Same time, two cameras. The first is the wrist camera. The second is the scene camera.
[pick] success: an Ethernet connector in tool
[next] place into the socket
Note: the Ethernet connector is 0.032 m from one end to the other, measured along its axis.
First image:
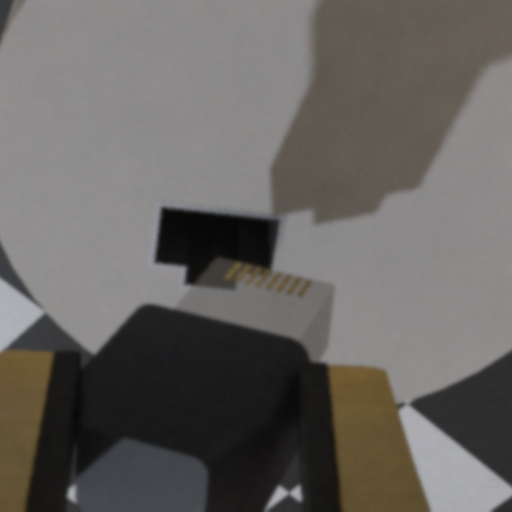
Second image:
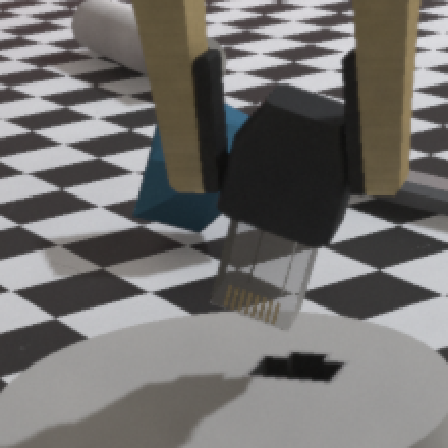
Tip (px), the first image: [273, 300]
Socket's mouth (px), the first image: [216, 241]
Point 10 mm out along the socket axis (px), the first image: [215, 301]
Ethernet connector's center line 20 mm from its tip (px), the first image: [197, 405]
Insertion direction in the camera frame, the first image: [0.02, -0.48, 0.88]
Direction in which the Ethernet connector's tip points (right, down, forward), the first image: [0.36, -0.30, 0.88]
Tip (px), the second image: [255, 306]
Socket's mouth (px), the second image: [296, 369]
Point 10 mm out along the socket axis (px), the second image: [292, 300]
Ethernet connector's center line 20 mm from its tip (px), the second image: [288, 183]
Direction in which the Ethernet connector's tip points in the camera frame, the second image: [-0.22, 0.87, 0.44]
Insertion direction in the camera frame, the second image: [0.07, 0.97, 0.22]
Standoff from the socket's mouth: 8.8 mm
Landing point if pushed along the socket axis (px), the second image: [259, 365]
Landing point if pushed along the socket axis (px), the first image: [271, 248]

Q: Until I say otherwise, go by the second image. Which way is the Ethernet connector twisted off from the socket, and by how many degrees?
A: Counterclockwise, 5°

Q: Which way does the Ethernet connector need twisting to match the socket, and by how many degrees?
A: Clockwise, 5°

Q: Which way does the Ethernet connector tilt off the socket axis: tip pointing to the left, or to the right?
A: Left

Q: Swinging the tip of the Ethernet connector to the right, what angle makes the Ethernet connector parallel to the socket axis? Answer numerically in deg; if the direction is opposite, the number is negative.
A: 16

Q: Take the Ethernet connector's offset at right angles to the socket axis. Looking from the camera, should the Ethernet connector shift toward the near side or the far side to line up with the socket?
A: Near side

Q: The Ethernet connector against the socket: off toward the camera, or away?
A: away

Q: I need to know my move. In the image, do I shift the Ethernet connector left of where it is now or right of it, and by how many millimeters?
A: Right of it, 5.1 mm

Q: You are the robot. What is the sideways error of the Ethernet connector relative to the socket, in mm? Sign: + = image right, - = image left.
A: -5.1 mm

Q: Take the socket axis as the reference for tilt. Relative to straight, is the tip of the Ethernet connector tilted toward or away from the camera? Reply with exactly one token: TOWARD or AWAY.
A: AWAY

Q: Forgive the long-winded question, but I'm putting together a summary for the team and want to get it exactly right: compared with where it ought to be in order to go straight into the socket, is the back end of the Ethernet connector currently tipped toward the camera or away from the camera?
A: Toward

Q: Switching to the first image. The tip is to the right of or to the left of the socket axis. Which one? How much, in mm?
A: Right, 5.4 mm

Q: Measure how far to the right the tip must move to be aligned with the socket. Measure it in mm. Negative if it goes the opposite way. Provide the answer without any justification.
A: -5.4
